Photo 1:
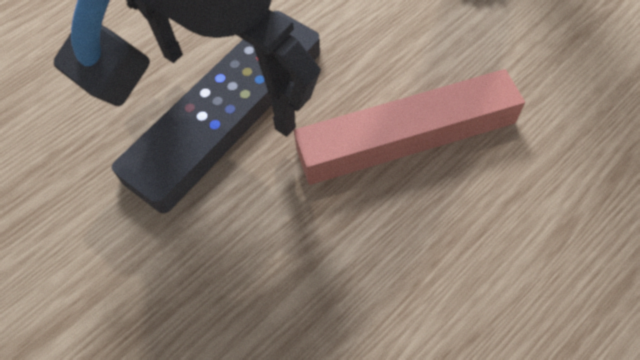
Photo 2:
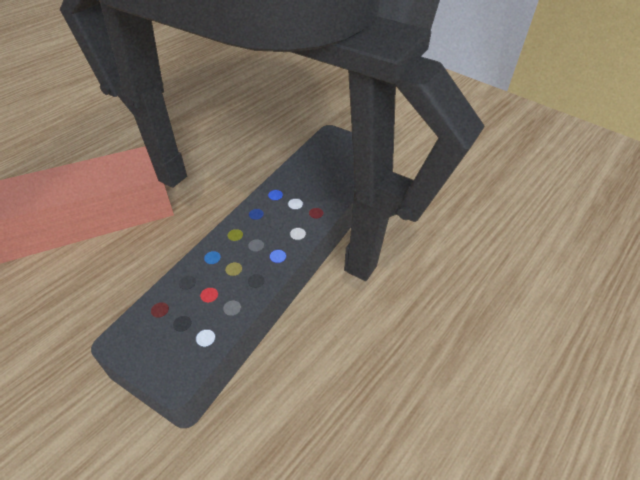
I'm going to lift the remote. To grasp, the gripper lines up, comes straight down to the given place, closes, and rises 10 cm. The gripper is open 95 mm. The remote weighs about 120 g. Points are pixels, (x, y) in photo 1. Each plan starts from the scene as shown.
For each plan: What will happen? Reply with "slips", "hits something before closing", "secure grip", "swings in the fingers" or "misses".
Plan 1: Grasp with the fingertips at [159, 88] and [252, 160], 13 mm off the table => secure grip
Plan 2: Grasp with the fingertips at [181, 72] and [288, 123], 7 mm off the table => secure grip
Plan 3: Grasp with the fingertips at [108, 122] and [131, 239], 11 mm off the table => slips
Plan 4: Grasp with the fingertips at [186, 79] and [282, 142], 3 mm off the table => hits something before closing
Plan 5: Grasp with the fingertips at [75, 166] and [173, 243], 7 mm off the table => misses
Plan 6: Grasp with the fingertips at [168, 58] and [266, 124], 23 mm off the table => misses
